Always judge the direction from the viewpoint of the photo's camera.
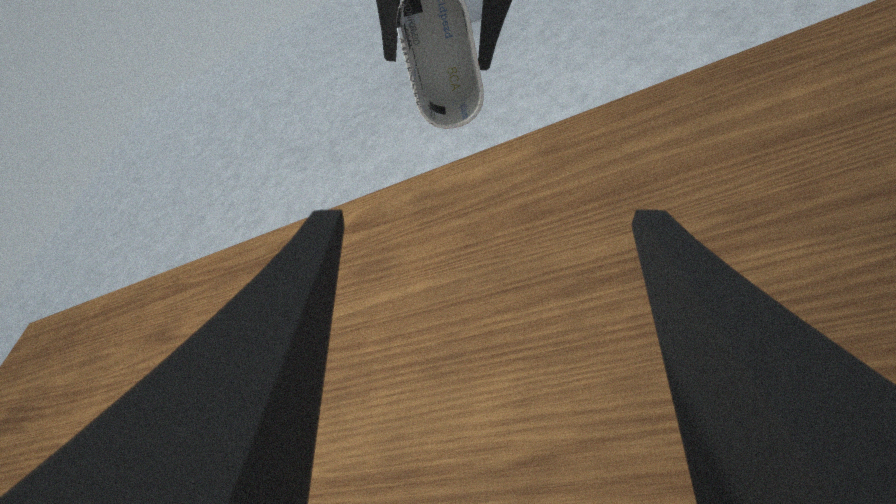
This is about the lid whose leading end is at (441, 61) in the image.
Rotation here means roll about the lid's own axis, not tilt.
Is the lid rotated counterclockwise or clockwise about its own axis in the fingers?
counterclockwise

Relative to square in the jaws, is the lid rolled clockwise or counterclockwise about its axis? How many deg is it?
19 degrees counterclockwise
